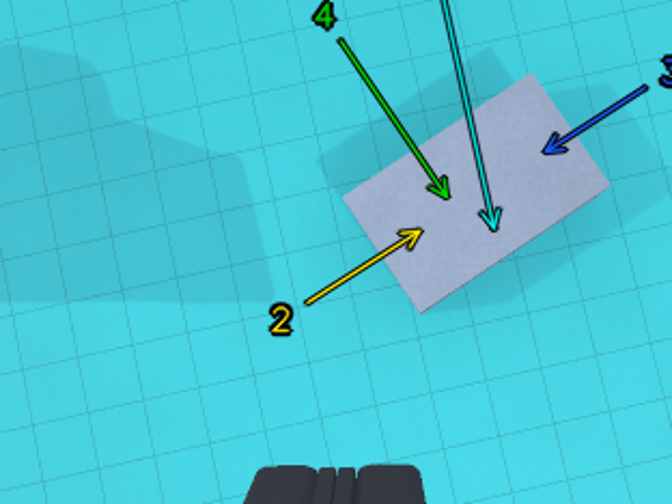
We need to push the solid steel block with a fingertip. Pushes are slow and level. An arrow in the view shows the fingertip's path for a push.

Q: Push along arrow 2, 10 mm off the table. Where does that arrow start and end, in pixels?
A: From [307, 302] to [419, 231]

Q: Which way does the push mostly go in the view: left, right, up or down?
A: right

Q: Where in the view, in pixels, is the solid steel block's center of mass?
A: [473, 198]

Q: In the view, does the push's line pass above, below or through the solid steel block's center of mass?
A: Through it

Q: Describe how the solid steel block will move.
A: It slides along with almost no turn.
